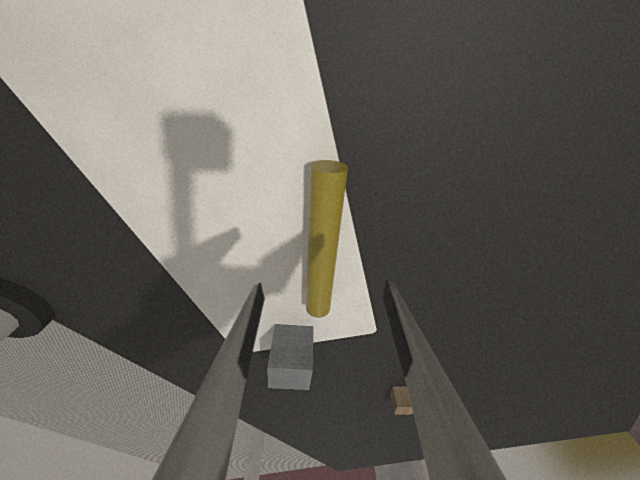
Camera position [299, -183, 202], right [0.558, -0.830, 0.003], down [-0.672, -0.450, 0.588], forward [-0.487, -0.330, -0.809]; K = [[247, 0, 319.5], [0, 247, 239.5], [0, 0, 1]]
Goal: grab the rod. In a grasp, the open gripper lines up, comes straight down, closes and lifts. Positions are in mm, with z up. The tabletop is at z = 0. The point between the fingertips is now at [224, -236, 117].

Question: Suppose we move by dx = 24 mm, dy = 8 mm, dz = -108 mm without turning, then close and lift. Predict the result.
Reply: It's held firmly, and lifts cleanly.

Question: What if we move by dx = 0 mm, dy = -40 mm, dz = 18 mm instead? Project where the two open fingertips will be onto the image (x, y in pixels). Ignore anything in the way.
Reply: [330, 348] and [452, 347]

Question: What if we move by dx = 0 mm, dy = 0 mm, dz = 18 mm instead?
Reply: [255, 320] and [392, 318]

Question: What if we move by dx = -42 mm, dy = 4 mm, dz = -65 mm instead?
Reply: [250, 257] and [326, 255]

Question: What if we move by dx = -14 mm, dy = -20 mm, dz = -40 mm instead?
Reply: [291, 269] and [379, 267]
